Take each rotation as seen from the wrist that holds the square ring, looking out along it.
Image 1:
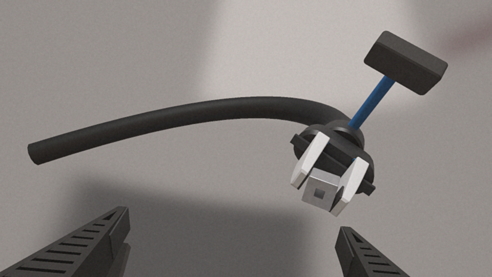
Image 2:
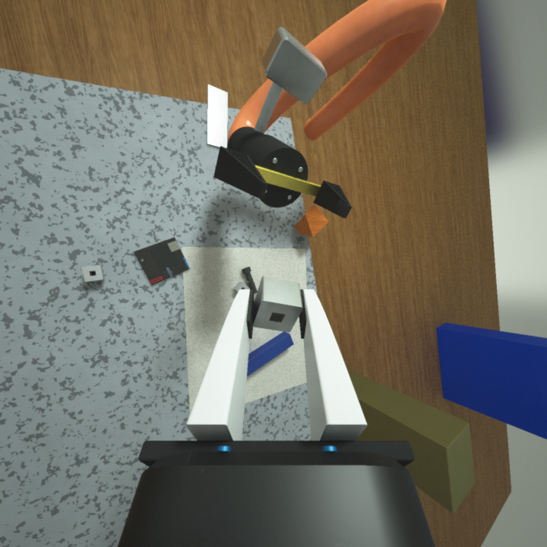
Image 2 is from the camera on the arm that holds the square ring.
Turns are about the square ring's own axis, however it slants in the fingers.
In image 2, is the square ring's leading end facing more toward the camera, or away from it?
away

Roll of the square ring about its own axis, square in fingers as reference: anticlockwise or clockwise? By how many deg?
16 degrees clockwise

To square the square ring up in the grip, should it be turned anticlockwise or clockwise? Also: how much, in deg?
16 degrees anticlockwise
